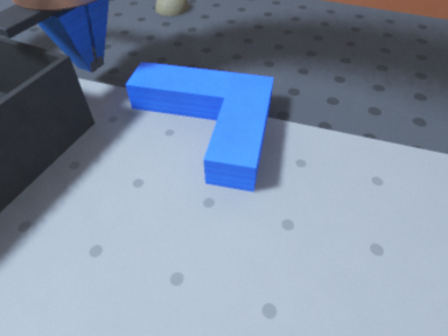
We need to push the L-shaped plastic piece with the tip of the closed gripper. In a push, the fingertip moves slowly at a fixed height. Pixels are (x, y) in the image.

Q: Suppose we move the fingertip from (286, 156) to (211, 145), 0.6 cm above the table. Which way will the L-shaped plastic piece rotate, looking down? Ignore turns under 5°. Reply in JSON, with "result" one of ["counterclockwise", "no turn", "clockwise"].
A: {"result": "clockwise"}
